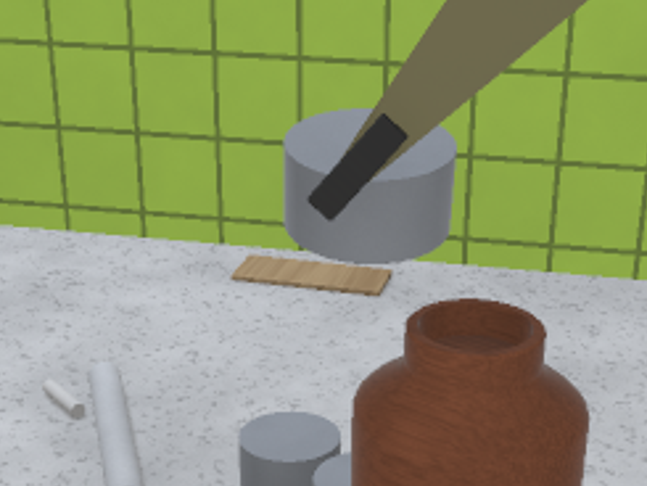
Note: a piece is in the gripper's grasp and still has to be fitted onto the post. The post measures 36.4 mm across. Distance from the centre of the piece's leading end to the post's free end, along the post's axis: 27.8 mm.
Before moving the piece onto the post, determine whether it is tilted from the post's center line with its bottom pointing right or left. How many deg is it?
1° left
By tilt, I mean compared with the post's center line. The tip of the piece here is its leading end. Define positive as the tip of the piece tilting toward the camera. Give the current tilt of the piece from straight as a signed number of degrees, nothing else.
-7
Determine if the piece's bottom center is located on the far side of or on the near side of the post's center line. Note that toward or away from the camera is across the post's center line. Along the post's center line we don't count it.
Near side
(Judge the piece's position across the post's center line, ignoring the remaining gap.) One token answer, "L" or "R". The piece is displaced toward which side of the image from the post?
L
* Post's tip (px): (475, 325)
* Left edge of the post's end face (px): (407, 323)
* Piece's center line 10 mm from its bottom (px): (368, 187)
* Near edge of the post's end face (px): (476, 355)
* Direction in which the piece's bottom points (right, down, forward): [-0.03, 0.82, 0.58]
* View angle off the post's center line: 66°
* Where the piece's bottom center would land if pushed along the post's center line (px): (365, 326)
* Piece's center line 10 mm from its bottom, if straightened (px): (367, 184)
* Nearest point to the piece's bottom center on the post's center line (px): (481, 223)
